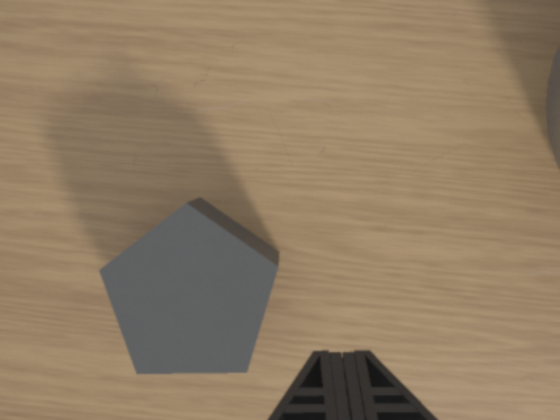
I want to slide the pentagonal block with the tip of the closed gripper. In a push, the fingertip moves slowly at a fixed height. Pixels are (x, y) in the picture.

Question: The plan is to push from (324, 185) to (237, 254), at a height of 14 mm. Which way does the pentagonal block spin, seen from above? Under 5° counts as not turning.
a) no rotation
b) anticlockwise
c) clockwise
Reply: a
